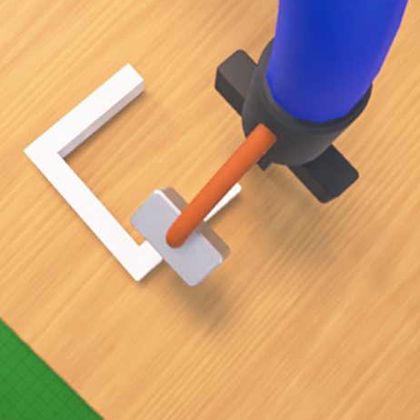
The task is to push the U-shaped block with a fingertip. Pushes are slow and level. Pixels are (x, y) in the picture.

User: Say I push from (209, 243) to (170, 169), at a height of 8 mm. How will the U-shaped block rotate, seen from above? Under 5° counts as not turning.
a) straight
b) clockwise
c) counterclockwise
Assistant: c
